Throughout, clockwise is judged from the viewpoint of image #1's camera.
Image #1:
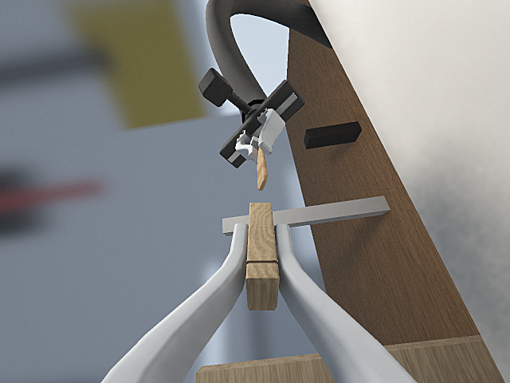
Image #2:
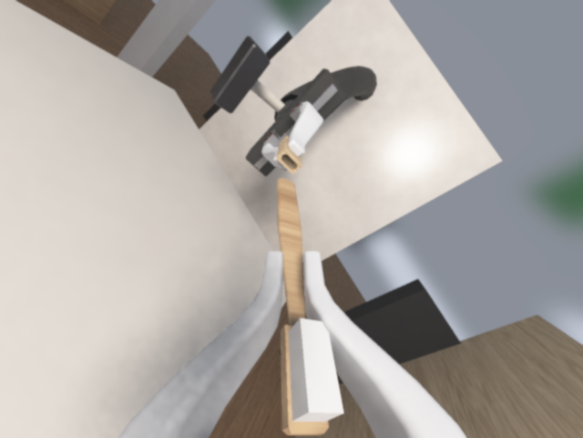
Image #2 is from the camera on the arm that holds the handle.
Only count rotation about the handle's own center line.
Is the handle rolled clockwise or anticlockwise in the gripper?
anticlockwise
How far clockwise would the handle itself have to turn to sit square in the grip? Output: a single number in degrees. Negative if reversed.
+24
